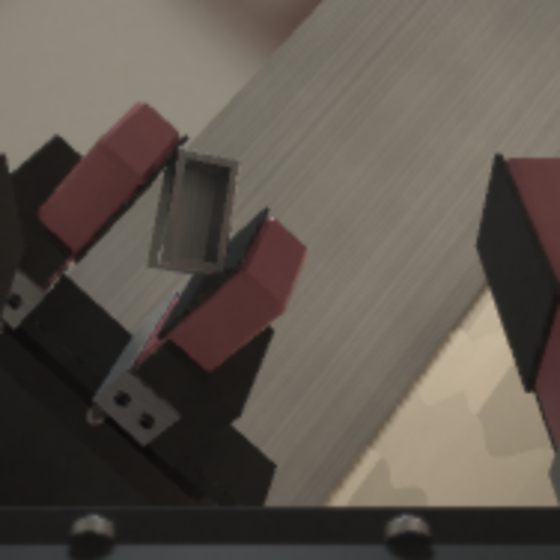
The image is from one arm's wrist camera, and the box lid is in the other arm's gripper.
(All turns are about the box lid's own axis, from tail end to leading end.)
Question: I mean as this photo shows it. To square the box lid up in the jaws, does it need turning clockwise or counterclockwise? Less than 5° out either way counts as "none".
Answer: Clockwise

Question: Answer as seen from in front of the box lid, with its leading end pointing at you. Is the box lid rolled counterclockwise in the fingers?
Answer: Yes

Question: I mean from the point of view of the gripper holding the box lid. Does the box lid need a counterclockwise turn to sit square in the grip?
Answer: Yes

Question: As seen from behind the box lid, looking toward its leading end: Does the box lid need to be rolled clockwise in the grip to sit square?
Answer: No
